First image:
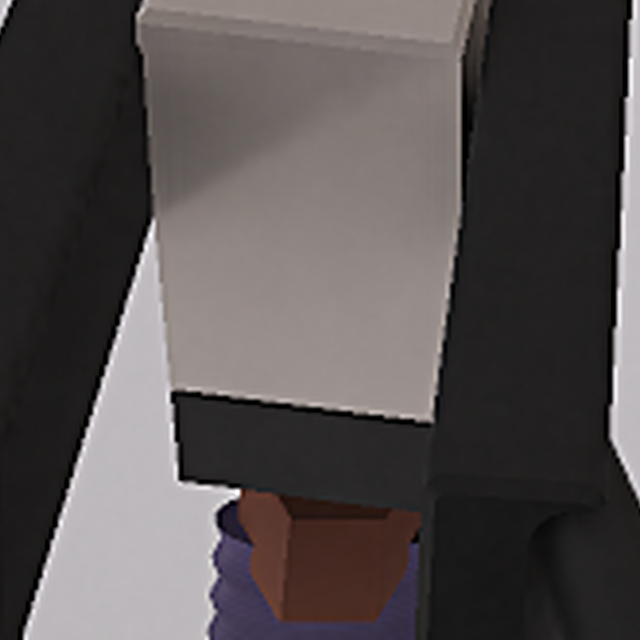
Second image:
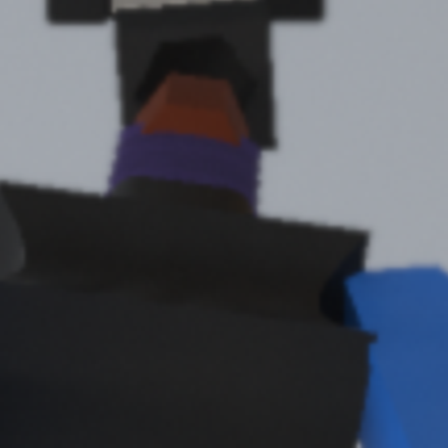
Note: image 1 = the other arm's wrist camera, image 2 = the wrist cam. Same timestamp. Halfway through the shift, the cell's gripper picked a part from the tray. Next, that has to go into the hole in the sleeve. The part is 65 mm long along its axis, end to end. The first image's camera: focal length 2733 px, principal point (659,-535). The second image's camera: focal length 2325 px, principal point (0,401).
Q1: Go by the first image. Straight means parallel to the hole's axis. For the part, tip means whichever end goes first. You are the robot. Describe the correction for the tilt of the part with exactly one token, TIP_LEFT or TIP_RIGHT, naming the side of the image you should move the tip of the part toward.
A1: TIP_LEFT

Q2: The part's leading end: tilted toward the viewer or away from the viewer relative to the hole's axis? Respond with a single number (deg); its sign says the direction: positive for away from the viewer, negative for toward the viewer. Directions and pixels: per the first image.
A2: -1

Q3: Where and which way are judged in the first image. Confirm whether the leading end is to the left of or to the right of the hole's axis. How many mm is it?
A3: Left, 0.4 mm

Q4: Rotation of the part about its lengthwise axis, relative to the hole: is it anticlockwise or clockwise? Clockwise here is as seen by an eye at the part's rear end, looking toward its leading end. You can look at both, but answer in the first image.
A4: Clockwise

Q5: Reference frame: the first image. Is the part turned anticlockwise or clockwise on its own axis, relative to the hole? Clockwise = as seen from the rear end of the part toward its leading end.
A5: Clockwise

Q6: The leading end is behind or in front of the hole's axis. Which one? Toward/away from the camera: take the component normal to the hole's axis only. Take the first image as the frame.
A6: Behind

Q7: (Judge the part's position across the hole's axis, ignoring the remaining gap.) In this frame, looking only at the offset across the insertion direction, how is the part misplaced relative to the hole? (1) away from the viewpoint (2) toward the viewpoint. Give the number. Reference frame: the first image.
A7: 1
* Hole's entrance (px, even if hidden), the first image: (345,396)
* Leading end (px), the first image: (339,448)
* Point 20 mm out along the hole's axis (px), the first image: (353,609)
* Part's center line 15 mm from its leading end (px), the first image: (322,600)
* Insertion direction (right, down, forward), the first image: [0.04, -0.81, -0.58]
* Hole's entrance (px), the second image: (196,92)
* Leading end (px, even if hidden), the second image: (192,122)
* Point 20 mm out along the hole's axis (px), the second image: (207,161)
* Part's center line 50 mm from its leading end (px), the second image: (162,339)
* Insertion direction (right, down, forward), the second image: [0.03, -0.42, 0.91]
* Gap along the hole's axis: 6.1 mm
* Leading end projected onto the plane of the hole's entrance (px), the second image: (190,102)
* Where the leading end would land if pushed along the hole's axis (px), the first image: (336,380)

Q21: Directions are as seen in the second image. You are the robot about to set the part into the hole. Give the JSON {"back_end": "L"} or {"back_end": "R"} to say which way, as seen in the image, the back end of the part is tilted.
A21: {"back_end": "L"}

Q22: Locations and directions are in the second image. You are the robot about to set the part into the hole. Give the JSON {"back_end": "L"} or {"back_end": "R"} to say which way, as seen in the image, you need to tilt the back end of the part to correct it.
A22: {"back_end": "R"}
